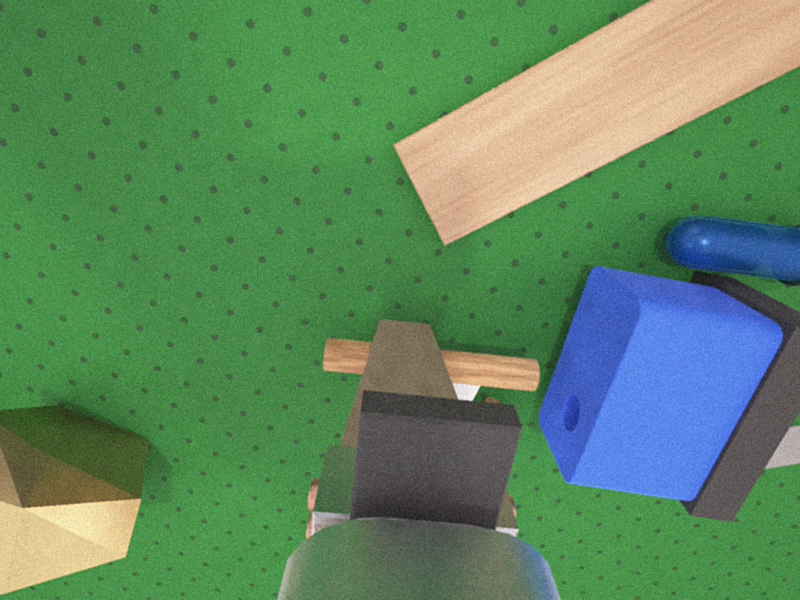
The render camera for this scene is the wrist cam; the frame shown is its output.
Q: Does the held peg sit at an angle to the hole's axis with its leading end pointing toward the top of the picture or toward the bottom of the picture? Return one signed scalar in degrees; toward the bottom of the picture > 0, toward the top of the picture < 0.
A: -3
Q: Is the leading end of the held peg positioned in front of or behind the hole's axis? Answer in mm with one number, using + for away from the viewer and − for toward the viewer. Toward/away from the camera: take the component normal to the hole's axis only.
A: +9.4
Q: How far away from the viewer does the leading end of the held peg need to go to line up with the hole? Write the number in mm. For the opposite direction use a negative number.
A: -9.4
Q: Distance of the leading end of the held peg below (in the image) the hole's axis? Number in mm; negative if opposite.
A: -10.8
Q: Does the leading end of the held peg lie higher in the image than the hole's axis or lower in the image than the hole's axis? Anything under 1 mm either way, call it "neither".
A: Higher
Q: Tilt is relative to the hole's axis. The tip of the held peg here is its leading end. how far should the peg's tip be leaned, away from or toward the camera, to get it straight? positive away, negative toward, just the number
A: +2°
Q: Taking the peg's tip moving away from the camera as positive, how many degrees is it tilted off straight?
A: -2°
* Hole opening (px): (570, 412)
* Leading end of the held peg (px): (533, 375)
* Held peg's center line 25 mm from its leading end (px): (465, 368)
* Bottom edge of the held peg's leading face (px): (533, 390)
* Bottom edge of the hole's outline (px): (568, 431)
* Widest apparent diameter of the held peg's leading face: 32 px
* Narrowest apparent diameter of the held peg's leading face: 11 px
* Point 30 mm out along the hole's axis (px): (485, 398)
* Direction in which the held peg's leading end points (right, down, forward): [0.99, 0.11, 0.04]
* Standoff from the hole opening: 10.7 mm
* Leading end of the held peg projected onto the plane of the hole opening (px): (562, 379)
